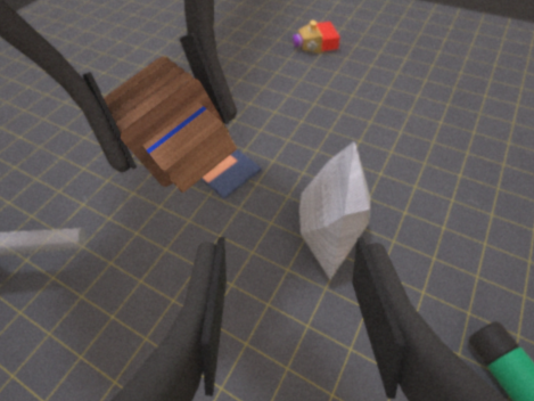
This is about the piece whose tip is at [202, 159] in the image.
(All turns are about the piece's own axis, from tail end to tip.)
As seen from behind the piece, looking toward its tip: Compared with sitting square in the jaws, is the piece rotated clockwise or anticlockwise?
Clockwise

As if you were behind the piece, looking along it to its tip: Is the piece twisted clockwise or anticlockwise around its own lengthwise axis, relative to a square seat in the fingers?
Clockwise
